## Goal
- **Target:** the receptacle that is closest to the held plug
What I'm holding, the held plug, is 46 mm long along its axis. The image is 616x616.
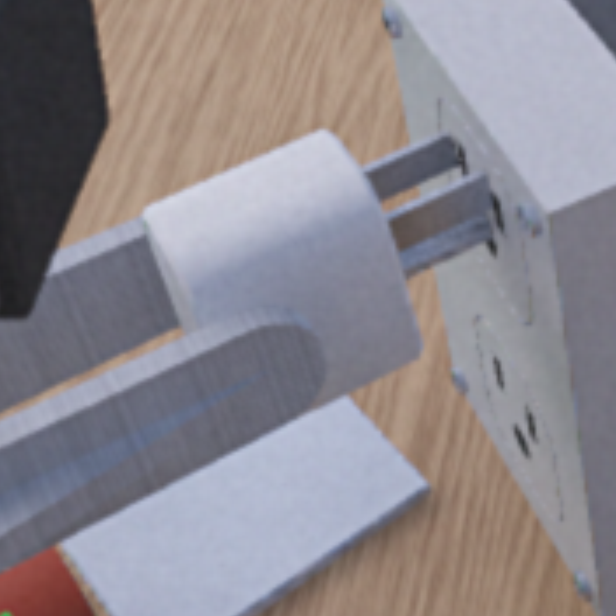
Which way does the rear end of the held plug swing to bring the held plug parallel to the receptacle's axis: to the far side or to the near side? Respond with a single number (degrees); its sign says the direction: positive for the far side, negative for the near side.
0.2

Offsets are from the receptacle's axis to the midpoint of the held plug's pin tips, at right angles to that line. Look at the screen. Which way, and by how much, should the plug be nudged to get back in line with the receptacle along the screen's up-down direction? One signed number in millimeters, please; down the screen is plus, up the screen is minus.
+3 mm

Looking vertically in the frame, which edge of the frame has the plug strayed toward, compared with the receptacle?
The top edge

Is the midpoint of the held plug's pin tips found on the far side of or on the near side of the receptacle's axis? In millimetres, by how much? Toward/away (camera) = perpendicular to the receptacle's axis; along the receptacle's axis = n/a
Can't tell exactly from this view: somewhere between 8 mm to the near side and 3 mm to the far side. A closer look or another angle would help.

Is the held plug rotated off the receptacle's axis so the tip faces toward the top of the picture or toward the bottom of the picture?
Up

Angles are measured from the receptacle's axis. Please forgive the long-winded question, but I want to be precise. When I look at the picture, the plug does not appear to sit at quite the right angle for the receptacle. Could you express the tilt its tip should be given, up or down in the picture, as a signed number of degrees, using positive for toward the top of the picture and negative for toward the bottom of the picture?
-2.5°
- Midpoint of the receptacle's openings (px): [484, 211]
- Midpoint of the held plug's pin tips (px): [479, 193]
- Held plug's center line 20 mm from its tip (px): [357, 250]
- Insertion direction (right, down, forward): [0.88, -0.33, 0.34]
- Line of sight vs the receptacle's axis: 77.3°
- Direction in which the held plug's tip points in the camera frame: [0.86, -0.37, 0.35]

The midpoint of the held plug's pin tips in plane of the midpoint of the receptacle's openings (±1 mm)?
Yes
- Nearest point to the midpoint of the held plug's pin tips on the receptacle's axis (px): [481, 212]
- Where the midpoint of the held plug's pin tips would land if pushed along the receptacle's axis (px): [481, 192]
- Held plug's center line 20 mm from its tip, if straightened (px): [355, 245]
